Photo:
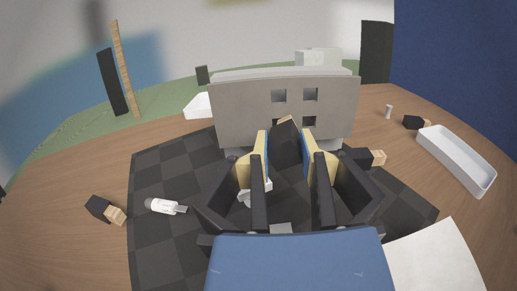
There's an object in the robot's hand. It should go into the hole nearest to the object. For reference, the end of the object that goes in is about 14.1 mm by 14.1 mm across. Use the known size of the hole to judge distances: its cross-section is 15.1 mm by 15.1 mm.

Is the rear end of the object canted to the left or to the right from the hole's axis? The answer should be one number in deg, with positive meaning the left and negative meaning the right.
+10
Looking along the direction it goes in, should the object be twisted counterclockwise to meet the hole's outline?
No.
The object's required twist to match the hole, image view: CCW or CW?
CW
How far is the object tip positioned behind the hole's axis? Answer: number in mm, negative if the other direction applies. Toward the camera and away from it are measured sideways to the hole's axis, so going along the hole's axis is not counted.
-1
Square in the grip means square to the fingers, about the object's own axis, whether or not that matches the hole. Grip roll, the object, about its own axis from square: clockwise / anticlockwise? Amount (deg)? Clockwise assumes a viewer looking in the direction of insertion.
Anticlockwise, 26°
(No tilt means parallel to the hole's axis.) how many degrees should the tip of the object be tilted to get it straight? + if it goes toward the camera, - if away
+9°
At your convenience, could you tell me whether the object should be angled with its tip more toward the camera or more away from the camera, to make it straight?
Toward
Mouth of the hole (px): (279, 124)
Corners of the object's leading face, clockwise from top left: (278, 120), (290, 114), (296, 125), (284, 131)
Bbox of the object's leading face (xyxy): [278, 114, 296, 131]
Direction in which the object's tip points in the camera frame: [0.18, -0.48, 0.86]
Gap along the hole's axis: 4 mm
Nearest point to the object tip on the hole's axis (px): (280, 126)
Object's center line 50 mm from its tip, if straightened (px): (297, 152)
